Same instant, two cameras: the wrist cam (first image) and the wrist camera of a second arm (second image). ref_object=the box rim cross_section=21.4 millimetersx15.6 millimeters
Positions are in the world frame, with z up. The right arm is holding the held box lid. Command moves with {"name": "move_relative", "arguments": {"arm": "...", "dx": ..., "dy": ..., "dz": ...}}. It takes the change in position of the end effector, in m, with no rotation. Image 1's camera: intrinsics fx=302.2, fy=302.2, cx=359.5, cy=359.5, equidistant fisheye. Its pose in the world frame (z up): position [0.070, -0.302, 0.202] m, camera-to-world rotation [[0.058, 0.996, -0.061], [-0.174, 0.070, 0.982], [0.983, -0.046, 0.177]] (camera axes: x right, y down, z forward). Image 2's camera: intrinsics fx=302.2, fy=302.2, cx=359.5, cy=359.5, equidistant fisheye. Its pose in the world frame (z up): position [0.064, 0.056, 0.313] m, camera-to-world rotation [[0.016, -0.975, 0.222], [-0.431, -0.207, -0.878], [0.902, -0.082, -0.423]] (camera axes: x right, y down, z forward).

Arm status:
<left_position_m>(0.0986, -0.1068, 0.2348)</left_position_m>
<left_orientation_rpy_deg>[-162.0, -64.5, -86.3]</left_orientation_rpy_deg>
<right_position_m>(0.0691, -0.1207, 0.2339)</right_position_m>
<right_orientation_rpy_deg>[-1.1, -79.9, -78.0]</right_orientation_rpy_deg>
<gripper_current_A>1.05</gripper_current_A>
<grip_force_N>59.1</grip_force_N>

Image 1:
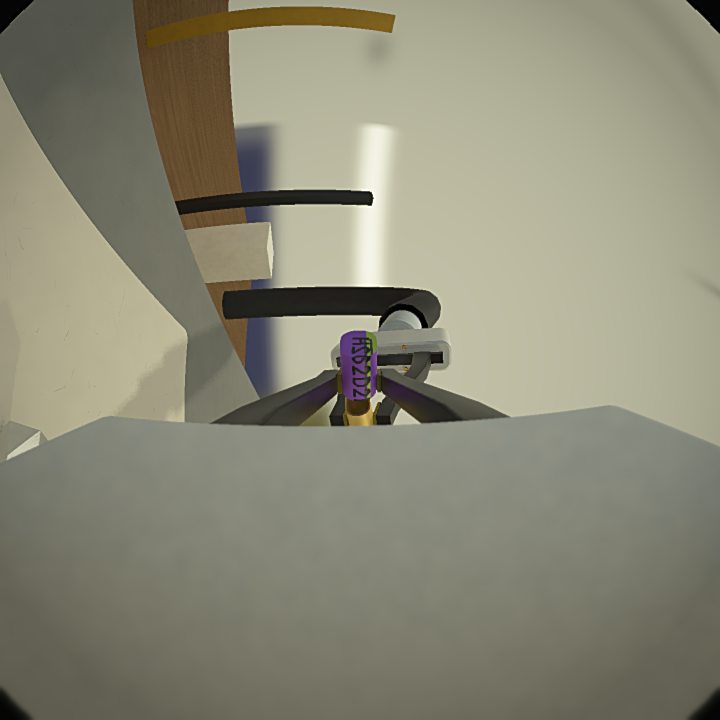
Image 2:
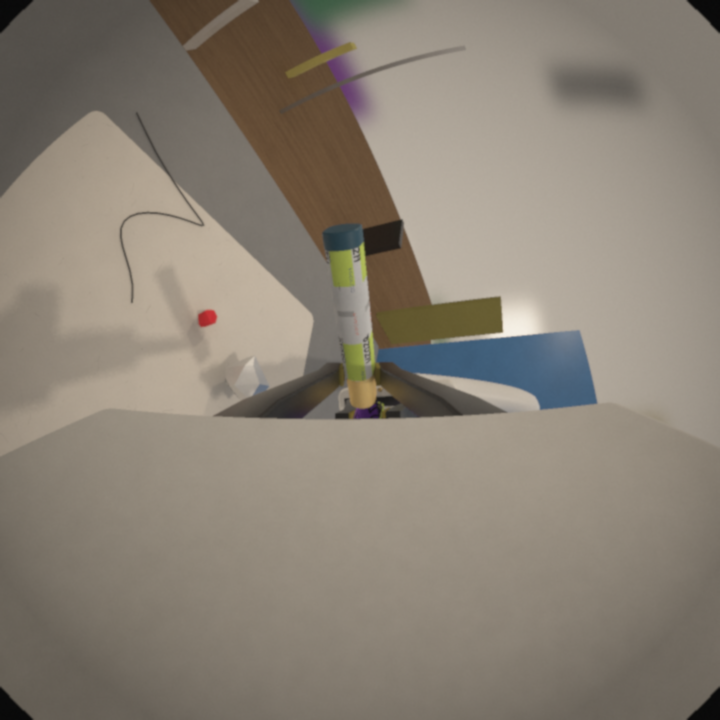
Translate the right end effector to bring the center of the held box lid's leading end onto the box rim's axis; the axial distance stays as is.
{"name": "move_relative", "arguments": {"arm": "right", "dx": 0.0020, "dy": -0.0009, "dz": -0.0030}}
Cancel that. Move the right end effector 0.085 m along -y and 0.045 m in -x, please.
{"name": "move_relative", "arguments": {"arm": "right", "dx": -0.0450, "dy": -0.0850, "dz": 0.0000}}
